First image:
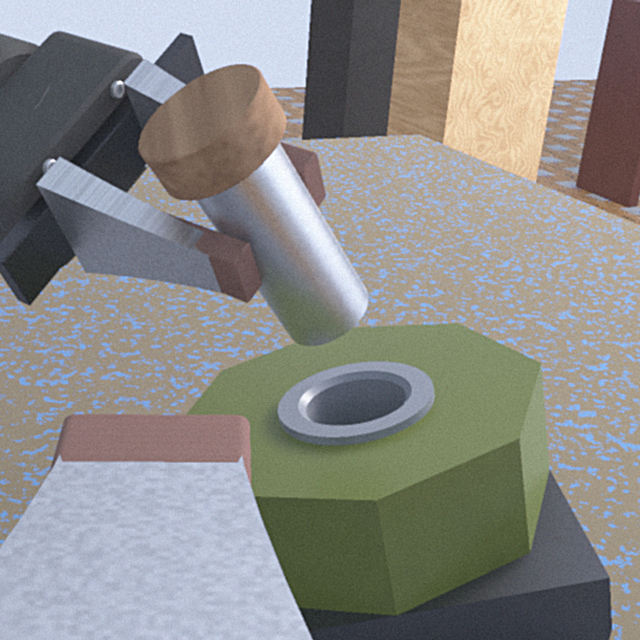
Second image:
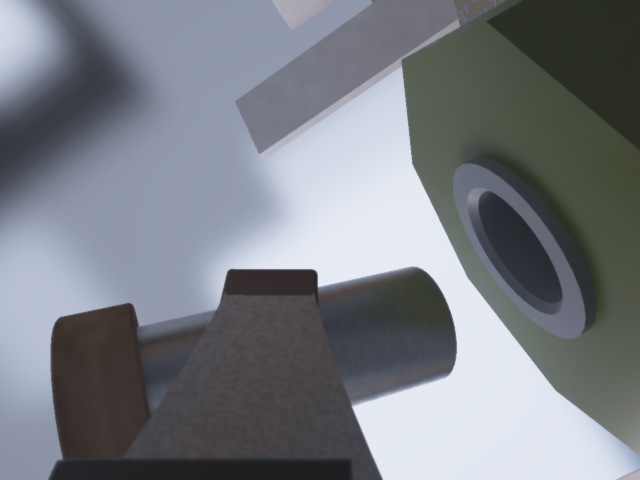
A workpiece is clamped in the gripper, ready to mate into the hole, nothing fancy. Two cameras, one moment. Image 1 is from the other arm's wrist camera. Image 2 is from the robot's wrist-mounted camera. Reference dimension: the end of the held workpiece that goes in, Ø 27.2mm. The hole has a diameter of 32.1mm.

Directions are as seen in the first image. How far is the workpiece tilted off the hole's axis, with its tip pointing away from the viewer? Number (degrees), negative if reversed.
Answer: 17
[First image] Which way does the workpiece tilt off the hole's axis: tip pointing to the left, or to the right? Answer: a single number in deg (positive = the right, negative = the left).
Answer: 17
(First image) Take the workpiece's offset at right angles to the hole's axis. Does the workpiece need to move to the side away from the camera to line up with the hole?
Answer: No
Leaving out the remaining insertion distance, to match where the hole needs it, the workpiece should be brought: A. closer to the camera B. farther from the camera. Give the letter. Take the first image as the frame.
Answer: A
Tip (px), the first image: [327, 312]
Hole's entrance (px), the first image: [354, 397]
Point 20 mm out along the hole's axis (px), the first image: [344, 339]
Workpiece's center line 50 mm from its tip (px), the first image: [248, 189]
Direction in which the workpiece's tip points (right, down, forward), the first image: [0.48, 0.59, 0.65]
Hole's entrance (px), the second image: [510, 251]
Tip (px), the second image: [423, 322]
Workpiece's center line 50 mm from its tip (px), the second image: [213, 377]
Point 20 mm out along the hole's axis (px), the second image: [442, 292]
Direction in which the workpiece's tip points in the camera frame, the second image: [0.93, -0.18, 0.32]
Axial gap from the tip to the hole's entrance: 28.4 mm
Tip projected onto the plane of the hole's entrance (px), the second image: [524, 262]
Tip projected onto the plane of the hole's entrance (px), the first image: [342, 394]
